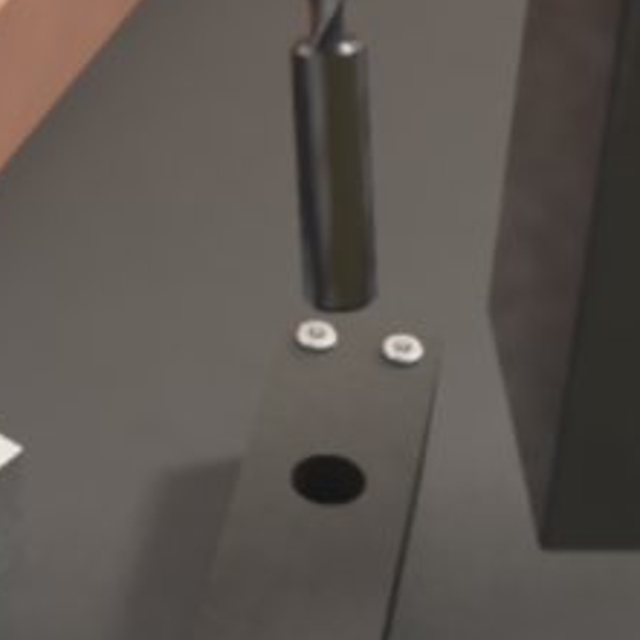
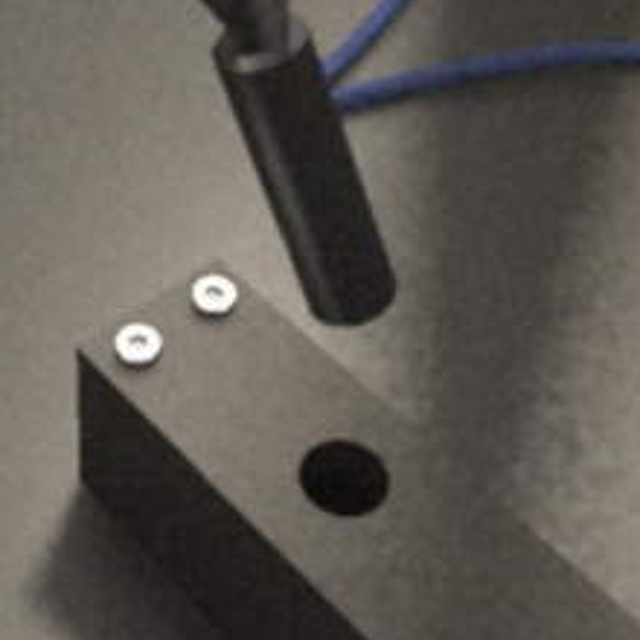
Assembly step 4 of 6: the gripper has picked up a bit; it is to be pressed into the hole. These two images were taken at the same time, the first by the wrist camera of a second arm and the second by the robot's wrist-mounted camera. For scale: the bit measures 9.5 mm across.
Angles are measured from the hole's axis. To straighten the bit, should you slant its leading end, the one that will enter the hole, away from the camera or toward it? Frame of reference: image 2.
away
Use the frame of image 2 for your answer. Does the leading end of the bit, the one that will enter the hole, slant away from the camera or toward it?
toward
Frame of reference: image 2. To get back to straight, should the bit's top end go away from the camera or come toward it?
Toward
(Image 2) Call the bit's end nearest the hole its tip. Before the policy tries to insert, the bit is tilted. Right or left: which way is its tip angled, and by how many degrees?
Right, 20.9 degrees
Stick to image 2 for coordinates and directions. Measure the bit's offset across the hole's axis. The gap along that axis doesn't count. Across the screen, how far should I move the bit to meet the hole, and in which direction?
1.5 mm to the right
